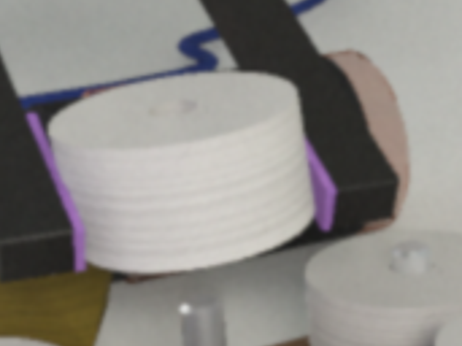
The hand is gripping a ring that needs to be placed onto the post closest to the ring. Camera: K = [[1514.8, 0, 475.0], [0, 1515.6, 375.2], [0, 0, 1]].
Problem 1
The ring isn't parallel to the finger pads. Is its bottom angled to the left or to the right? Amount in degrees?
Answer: right, 6 deg

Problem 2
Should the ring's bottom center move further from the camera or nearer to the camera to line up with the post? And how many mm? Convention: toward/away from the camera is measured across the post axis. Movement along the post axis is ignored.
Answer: further, 1.4 mm

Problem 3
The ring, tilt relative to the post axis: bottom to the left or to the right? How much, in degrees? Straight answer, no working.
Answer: right, 5 deg

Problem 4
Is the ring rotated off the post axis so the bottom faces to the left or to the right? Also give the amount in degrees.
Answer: right, 5 deg

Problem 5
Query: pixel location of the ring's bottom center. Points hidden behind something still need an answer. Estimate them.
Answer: (196, 225)

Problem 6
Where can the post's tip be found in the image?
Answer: (200, 300)

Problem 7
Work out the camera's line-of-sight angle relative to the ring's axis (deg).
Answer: 70 deg

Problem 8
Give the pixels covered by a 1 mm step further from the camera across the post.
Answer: 2.1

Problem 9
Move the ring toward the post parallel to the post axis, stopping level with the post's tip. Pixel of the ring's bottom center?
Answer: (203, 303)

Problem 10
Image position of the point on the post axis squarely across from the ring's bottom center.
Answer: (192, 222)
